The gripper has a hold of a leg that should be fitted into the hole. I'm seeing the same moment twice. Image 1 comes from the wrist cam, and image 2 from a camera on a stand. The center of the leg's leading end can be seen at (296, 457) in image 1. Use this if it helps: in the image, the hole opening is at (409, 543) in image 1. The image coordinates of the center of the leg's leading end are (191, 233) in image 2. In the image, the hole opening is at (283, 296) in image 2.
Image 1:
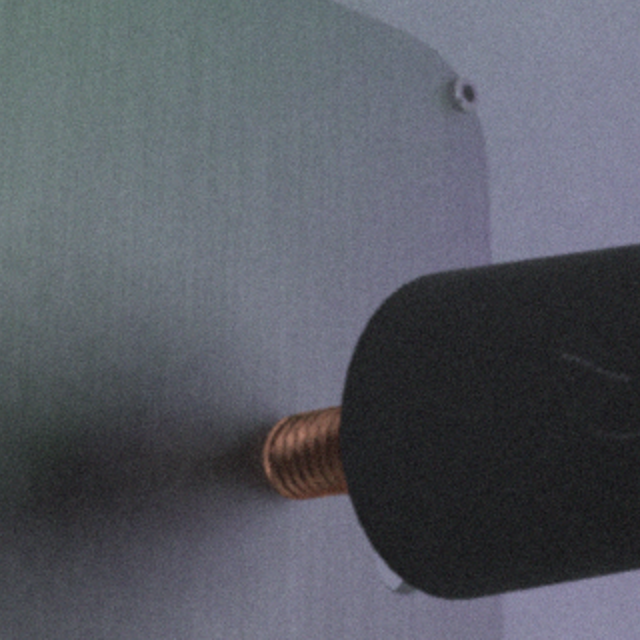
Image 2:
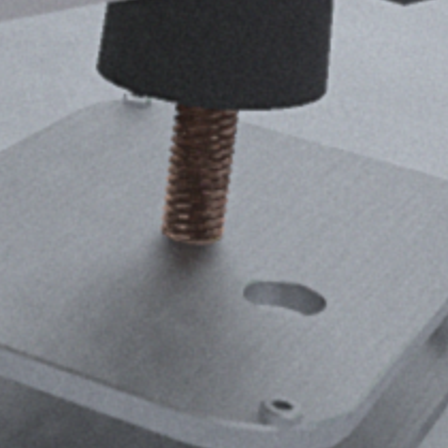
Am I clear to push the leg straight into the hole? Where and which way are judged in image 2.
No. Tilt the leg's tail end 3 deg right, pivoting on its leading end. Move the leg 12.2 mm right and 13.0 mm closer to the camera. Then push it straight in.
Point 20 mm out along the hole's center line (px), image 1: (576, 527)
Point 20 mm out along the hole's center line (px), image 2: (317, 135)
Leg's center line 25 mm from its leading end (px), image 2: (215, 36)
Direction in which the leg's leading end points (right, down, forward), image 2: [-0.07, 0.92, 0.39]
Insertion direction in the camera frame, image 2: [-0.12, 0.90, 0.42]
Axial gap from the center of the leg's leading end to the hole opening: 0.4 mm
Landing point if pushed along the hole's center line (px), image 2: (191, 236)
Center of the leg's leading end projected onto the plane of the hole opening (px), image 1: (292, 457)
